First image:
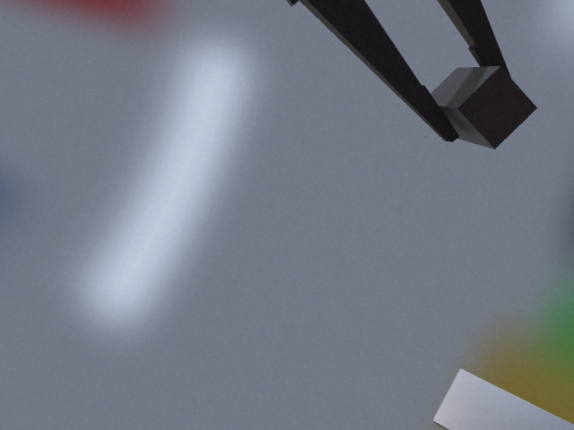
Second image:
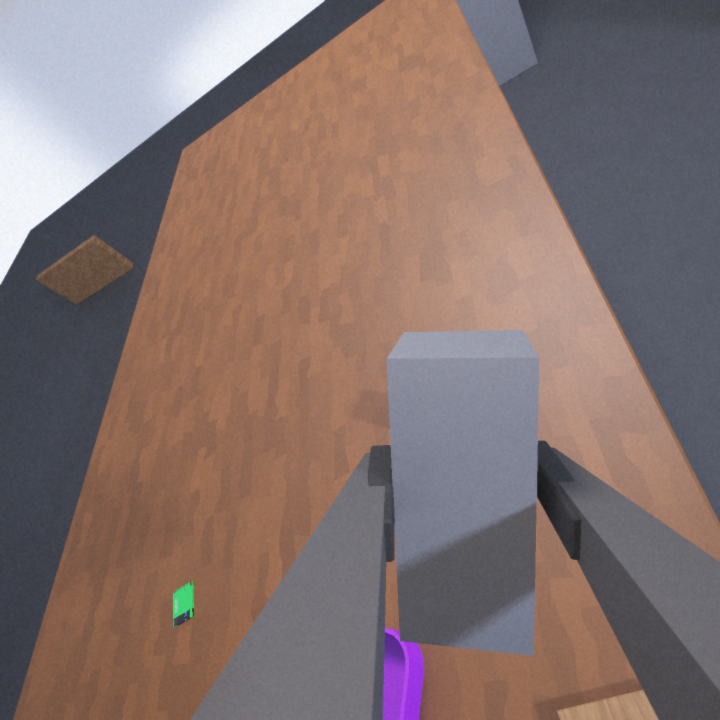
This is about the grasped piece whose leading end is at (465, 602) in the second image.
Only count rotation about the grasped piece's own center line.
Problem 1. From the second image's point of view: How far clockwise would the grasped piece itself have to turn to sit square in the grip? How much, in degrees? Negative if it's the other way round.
-8
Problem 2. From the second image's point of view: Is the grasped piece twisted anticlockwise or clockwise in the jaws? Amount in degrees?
Clockwise, 8 deg
